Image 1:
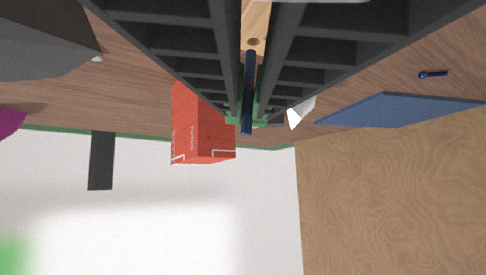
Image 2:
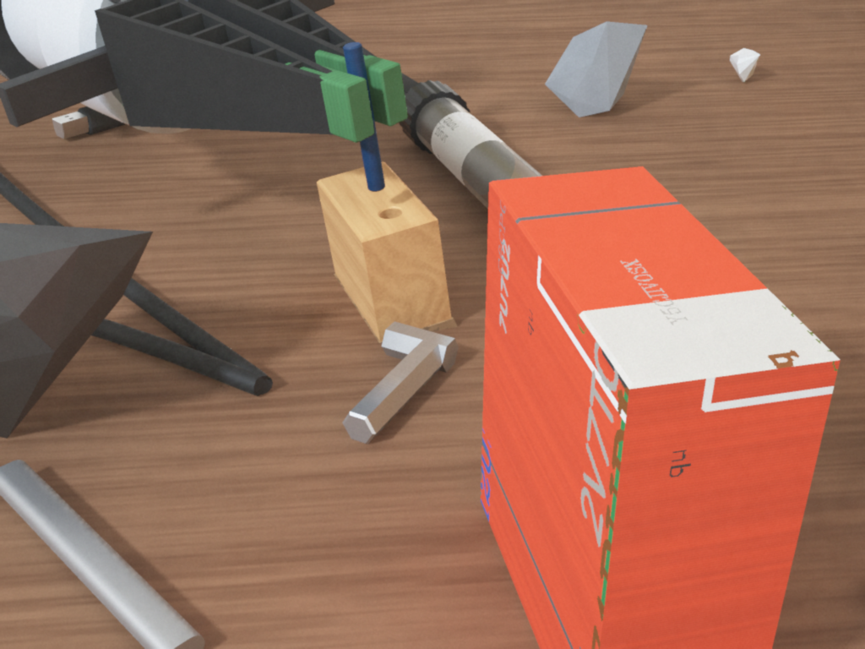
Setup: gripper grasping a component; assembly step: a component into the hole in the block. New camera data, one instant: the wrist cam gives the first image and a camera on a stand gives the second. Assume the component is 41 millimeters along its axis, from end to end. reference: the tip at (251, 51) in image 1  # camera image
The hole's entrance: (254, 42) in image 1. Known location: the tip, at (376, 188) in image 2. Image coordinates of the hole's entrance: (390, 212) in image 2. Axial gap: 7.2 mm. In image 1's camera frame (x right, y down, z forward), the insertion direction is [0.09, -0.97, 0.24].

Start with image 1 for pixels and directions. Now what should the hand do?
Shift the component 1.0 mm right and 3.2 mm away from the camera. Then guide it straight in.
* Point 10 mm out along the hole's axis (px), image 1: (252, 60)
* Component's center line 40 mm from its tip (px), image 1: (246, 132)
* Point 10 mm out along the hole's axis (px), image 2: (385, 180)
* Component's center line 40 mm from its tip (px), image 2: (353, 49)
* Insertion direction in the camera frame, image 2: [0.12, 0.82, 0.56]
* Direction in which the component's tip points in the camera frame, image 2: [0.13, 0.84, 0.52]
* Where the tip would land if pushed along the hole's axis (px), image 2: (380, 210)
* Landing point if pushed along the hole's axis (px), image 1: (252, 38)
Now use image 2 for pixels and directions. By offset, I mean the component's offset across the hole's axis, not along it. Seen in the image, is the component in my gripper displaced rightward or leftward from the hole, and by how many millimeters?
Leftward, 2.7 mm
